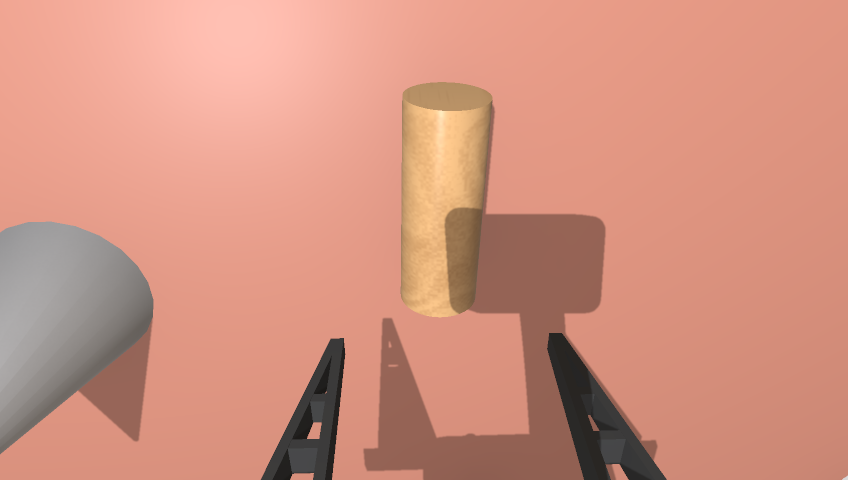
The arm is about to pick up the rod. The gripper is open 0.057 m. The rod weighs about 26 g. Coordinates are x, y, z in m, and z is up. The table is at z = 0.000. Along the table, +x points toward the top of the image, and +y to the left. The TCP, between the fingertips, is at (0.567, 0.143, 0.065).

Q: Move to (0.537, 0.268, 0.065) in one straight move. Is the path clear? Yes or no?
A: No

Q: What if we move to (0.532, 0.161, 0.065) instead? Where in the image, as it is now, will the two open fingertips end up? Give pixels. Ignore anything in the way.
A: (294, 432) and (479, 427)

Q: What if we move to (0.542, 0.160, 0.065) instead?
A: (293, 409) and (483, 404)
